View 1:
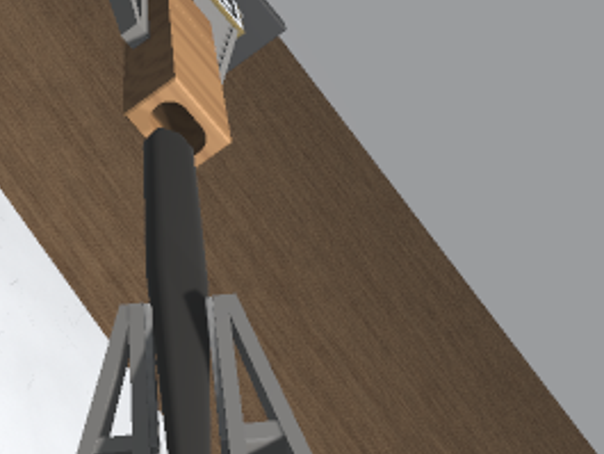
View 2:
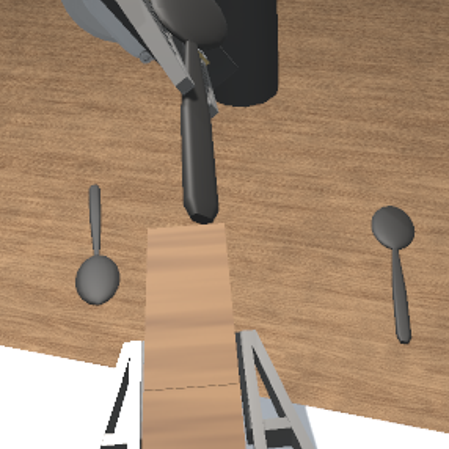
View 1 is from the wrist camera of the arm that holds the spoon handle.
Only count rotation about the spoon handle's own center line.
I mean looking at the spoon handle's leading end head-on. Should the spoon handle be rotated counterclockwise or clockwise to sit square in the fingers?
Clockwise
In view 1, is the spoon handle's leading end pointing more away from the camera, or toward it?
Away
